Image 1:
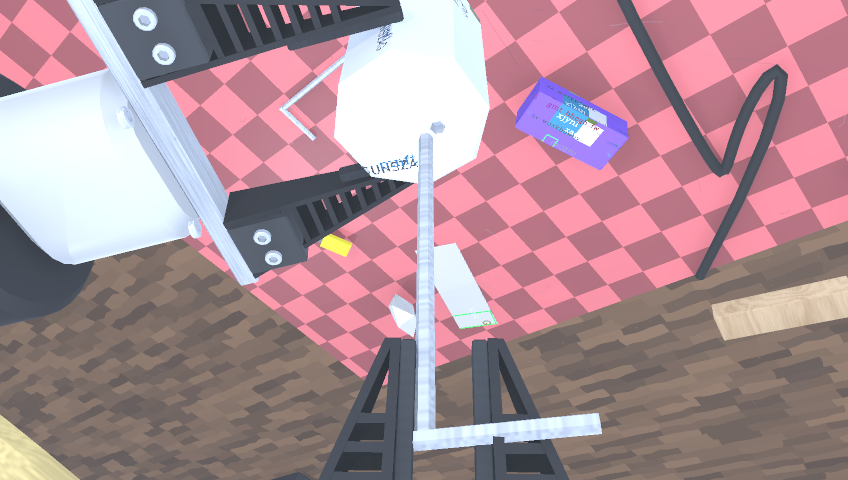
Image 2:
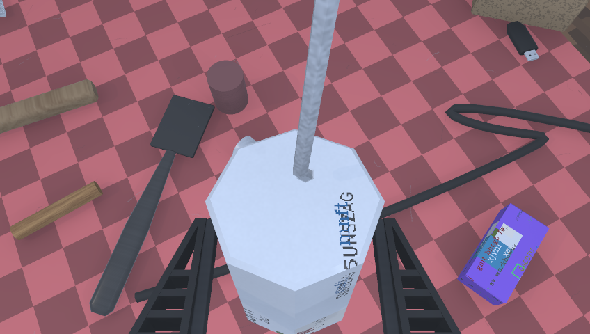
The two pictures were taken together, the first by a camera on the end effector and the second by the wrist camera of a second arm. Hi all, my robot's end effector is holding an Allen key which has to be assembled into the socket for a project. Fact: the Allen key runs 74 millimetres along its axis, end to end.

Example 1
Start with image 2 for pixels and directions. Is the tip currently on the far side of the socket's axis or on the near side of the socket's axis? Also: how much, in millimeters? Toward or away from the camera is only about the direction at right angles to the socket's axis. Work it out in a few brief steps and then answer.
Image 2: tip at (299, 171), socket at (305, 173)
Image 1: tip at (425, 137), socket at (437, 128)
Let g be the gap along the axis, d the offset away from image 2's camera, and s the offset to the right in image 2
s ≈ -1.1 mm
In image 2 it looks 0.3 mm out along the axis: 0.51 g + 0.86 d + 0.01 s = 0.3
In image 1 it looks 2.0 mm out along the axis: 0.54 g - 0.15 d + 0.83 s = 2.0
Solving: g = 4.7 mm, d = -2.4 mm
So: Near side, 2.4 mm
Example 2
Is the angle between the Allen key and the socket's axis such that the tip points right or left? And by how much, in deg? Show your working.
Tip at (299, 171)
30 mm back along its center line: (317, 62)
If it were straight, that would be at (301, 62)
The difference has a component of 15.1 px right
At about 7.09 px/mm, that's 15.1 / 7.09 = 2.1 mm
Its back end leans asin(2.1 / 30) = 4° that way, so its tip points left
So: Left, 4 degrees
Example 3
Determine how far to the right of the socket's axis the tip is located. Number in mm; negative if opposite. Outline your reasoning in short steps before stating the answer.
Tip at (299, 171), socket at (305, 173)
Gap along the axis ≈ 4.8 mm
Pushed straight in, it lands at (299, 183)
Its miss has a component of 5.5 px left
Scale that way ≈ 4.81 px/mm
Offset = 5.5 / 4.81 = 1.1 mm
So: -1.1
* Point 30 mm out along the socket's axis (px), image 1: (437, 212)
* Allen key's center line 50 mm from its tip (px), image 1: (425, 319)
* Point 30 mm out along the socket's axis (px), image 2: (309, 73)
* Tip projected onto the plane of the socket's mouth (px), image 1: (426, 125)
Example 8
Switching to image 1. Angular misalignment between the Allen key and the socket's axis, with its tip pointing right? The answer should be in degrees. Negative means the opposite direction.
-1
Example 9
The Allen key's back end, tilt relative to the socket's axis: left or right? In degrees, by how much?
Right, 1 degree
